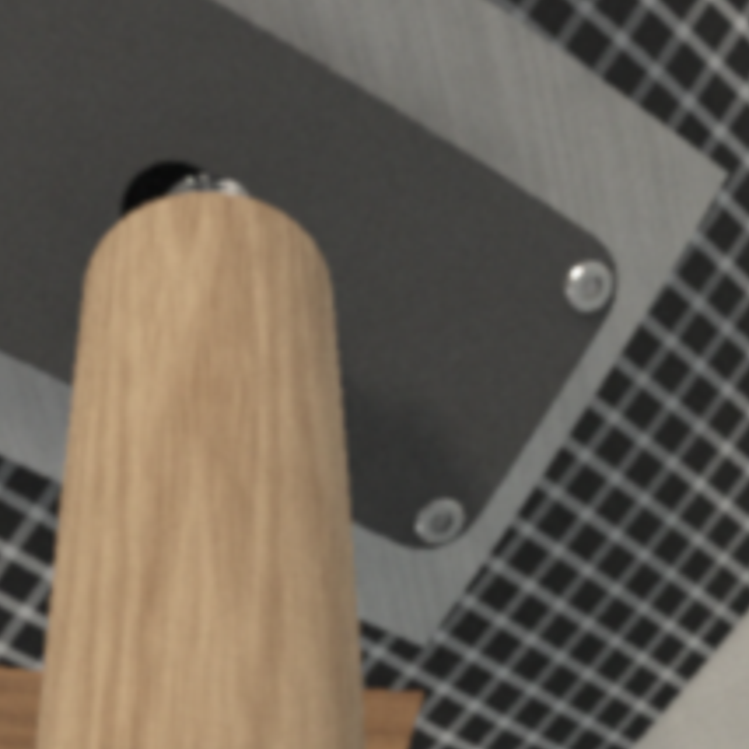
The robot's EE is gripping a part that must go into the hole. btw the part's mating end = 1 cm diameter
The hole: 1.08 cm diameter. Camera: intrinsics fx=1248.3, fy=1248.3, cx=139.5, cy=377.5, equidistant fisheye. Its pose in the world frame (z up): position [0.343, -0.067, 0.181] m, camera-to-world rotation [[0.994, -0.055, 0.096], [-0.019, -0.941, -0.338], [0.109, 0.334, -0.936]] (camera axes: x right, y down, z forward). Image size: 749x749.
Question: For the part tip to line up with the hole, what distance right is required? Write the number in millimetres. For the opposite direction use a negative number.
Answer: -3.8
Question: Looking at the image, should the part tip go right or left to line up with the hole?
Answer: left
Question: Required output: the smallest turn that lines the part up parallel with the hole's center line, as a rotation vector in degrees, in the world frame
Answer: [-17, 9, 0]
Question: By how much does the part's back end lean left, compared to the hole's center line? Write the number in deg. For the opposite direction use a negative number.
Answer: 9
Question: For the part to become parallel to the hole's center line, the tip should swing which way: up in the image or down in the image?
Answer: down
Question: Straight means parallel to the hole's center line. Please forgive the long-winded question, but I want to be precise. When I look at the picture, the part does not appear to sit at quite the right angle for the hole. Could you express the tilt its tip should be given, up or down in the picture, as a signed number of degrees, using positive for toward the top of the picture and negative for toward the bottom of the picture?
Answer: -17°
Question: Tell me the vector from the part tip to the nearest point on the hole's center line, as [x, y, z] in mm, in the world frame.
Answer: [-3.8, 0.2, 0.0]
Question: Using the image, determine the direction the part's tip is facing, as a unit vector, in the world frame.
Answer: [0.16, 0.29, -0.94]
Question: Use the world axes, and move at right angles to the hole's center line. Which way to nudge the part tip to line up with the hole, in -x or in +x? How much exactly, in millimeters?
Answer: 3.8 mm -x
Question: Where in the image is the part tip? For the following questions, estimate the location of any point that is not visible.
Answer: (208, 212)
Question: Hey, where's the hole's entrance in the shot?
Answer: (170, 209)
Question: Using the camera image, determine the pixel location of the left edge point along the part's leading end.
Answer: (163, 210)
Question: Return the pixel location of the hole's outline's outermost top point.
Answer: (171, 160)
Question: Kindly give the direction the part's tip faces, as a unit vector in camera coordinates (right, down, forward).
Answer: [0.05, -0.60, 0.80]
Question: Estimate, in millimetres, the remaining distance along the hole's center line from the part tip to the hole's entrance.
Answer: Unclear from nearly end-on: probably 0 to 9 mm. A look from the side would settle it.
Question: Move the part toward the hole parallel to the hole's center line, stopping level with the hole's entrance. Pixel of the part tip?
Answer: (205, 209)
